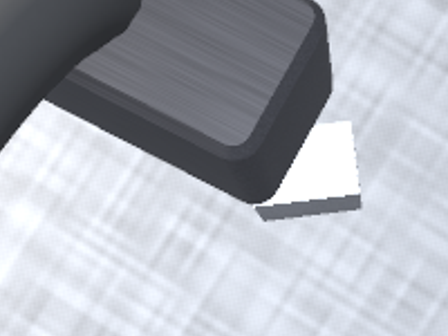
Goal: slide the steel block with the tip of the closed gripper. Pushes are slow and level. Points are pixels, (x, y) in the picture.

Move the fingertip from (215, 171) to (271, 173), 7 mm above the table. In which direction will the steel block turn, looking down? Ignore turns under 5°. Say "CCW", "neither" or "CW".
neither
